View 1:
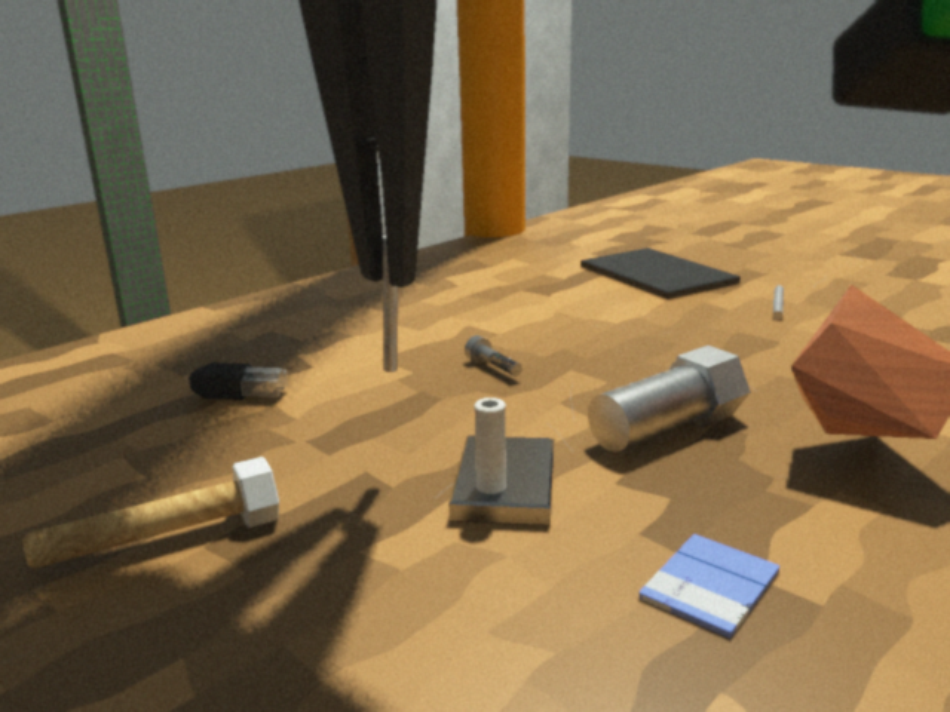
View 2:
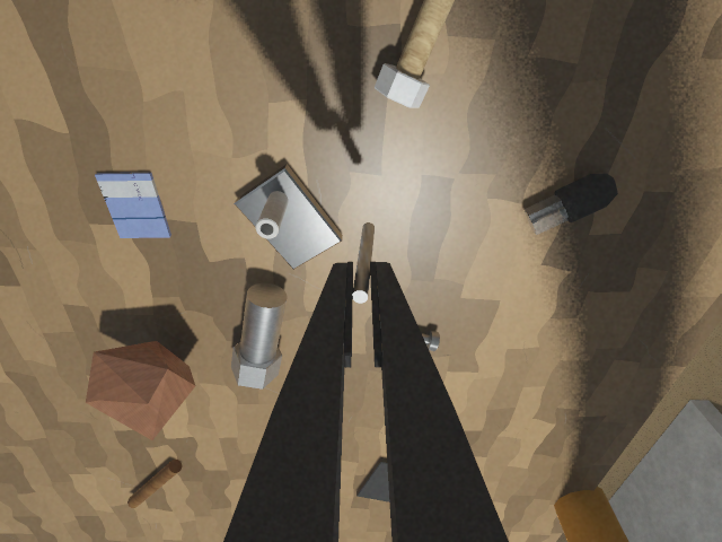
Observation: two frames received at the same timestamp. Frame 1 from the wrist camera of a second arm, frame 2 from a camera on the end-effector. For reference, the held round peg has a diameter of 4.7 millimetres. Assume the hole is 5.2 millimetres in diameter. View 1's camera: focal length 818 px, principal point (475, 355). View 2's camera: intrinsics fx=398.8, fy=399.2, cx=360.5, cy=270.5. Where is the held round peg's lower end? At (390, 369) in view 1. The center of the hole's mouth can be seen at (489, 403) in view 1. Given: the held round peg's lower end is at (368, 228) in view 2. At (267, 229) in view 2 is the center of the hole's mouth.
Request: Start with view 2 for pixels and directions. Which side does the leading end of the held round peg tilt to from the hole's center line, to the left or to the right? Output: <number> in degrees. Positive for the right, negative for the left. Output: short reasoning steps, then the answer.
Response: Leading end at (368, 228)
30 mm back along its center line: (363, 272)
If it were straight, that would be at (371, 271)
The difference has a component of 7.7 px to the left
At about 3.08 px/mm, that's 7.7 / 3.08 = 2.5 mm
Its tail end leans asin(2.5 / 30) = 5° that way, so its leading end points to the right
So: 5
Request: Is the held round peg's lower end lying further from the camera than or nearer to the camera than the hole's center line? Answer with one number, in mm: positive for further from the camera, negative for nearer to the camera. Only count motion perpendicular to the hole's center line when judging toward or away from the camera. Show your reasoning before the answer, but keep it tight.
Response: View 2: leading end at (368, 228), hole at (267, 229)
View 1: leading end at (390, 369), hole at (489, 403)
Let g be the gap along the axis, d the offset away from view 2's camera, and s the offset to the right in view 2
s ≈ 38.2 mm
In view 2 it looks -14.8 mm out along the axis: 0.51 g + 0.84 d - 0.2 s = -14.8
In view 1 it looks 11.4 mm out along the axis: 0.9 g + 0.27 d + 0.33 s = 11.4
Solving: g = 1.5 mm, d = -9.4 mm
So: -9.4
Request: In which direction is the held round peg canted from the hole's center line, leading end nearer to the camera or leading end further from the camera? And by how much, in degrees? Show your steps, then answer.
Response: Leading end at (368, 228)
30 mm back along its center line: (363, 272)
If it were straight, that would be at (371, 271)
The difference has a component of 1.8 px further from the camera
At about 2.62 px/mm, that's 1.8 / 2.62 = 0.7 mm
Its tail end leans asin(0.7 / 30) = 1° that way, so its leading end points nearer to the camera
So: Nearer, 1°
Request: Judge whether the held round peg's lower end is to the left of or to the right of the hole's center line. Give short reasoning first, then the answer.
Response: Leading end at (368, 228), hole at (267, 229)
Gap along the axis ≈ 1.3 mm
Pushed straight in, it lands at (368, 226)
Its miss has a component of 99.7 px to the right
Scale that way ≈ 2.61 px/mm
Offset = 99.7 / 2.61 = 38.2 mm
So: Right
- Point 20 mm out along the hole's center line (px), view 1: (488, 338)
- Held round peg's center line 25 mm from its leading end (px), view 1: (390, 294)
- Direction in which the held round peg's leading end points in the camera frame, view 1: [-0.05, 0.91, 0.42]
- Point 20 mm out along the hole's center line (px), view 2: (256, 256)
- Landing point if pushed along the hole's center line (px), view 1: (390, 372)
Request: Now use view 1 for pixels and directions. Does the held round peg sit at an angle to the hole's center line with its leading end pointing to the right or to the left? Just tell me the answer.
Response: Left
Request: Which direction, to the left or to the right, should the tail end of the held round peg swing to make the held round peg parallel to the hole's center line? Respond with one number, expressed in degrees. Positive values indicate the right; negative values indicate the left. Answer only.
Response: -4
